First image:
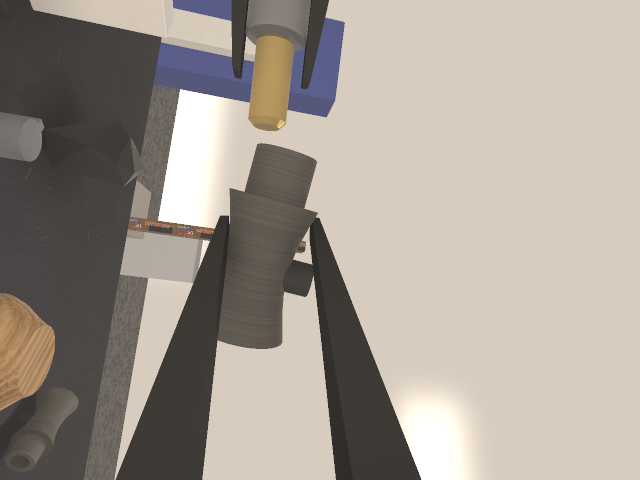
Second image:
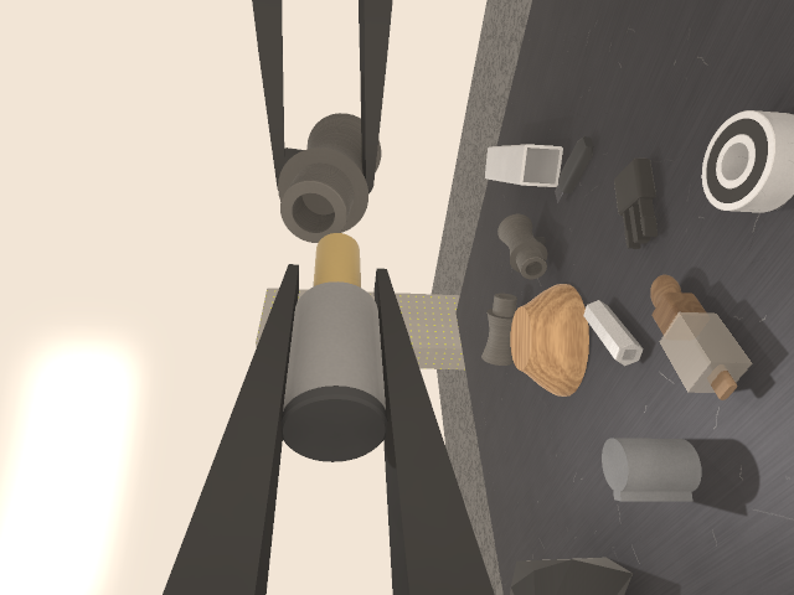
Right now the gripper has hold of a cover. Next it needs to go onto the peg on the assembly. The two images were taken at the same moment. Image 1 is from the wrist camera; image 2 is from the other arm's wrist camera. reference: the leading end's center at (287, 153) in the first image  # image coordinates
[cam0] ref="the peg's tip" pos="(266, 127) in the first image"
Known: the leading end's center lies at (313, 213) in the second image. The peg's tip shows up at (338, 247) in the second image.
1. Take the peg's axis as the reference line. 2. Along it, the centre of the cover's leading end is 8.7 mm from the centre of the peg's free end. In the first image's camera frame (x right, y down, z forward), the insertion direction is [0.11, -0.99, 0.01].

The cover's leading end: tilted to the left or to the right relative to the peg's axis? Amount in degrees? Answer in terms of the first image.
Right, 8.9 deg
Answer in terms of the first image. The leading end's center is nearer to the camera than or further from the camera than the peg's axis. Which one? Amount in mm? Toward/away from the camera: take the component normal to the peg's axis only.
Nearer, 5.9 mm
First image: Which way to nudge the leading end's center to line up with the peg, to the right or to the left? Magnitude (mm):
Left, 7.7 mm
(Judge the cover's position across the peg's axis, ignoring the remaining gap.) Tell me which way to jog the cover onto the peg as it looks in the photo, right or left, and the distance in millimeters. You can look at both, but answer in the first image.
Left, 7.7 millimeters
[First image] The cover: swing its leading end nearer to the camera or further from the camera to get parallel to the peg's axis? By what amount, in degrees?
Further, 4.5 deg
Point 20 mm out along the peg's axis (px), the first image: (259, 187)
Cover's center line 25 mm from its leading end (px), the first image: (267, 228)
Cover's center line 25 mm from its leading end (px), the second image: (328, 183)
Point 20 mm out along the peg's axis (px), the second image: (338, 213)
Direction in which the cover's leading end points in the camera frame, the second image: [-0.07, 0.55, -0.84]
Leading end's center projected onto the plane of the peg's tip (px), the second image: (311, 228)
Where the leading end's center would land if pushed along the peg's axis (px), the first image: (290, 126)
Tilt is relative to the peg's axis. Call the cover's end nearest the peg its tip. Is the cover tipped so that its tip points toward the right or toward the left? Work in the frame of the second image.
Its tip points toward the left.
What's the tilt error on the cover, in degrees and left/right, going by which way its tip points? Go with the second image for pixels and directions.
9.0° left
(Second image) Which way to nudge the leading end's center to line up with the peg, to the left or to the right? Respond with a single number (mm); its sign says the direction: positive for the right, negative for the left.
7.8
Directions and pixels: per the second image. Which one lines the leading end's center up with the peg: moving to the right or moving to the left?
Right
